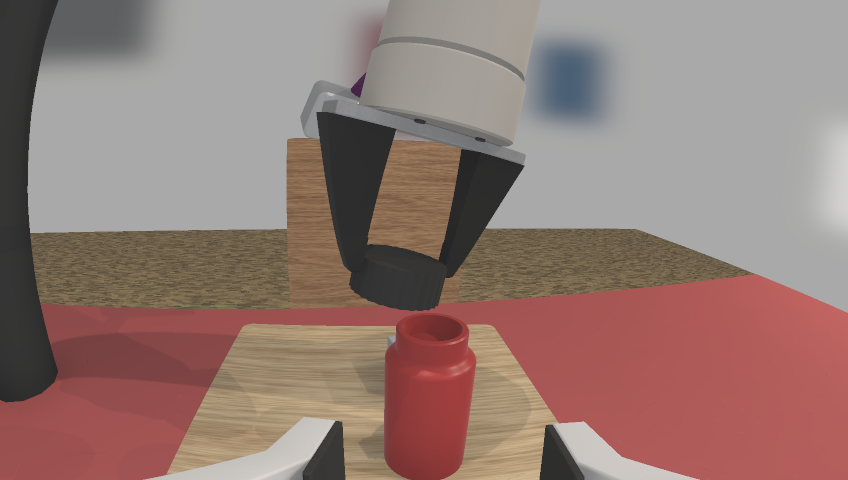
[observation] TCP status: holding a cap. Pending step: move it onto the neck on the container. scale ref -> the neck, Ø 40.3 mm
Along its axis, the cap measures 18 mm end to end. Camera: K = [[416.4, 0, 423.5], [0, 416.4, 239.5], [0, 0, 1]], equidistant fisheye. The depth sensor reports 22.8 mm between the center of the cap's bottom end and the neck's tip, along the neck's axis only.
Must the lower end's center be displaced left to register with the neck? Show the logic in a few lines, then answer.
Lower end at (394, 292), neck at (432, 327)
Gap along the axis ≈ 22.8 mm
Pushed straight on, it lands at (393, 332)
Its miss has a component of 39.5 px left
Scale that way ≈ 1.86 px/mm
Offset = 39.5 / 1.86 = 21.2 mm
=> No
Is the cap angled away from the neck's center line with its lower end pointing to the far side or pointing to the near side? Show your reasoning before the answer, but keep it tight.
If it were straight, the cap would be seen about 69° from end-on
It's seen about 72° from end-on
Its back end leans 72 - 69 = 3° to the far side, so its lower end points to the near side
=> Near side
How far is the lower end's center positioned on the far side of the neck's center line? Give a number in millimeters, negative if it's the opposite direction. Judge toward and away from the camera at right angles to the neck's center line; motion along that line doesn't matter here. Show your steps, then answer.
Lower end at (394, 292), neck at (432, 327)
Gap along the axis ≈ 22.8 mm
Pushed straight on, it lands at (393, 332)
Its miss has a component of 7.0 px to the near side
Scale that way ≈ 0.82 px/mm
Offset = 7.0 / 0.82 = 8.5 mm
=> -8.5
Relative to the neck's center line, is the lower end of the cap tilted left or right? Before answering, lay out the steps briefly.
Lower end at (394, 292)
10 mm back along its center line: (398, 273)
If it were straight, that would be at (394, 273)
The difference has a component of 3.5 px right
At about 1.99 px/mm, that's 3.5 / 1.99 = 1.8 mm
Its back end leans asin(1.8 / 10) = 10° that way, so its lower end points left
=> Left
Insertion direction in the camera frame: [-0.05, 0.97, 0.24]
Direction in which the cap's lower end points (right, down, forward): [-0.23, 0.96, 0.18]
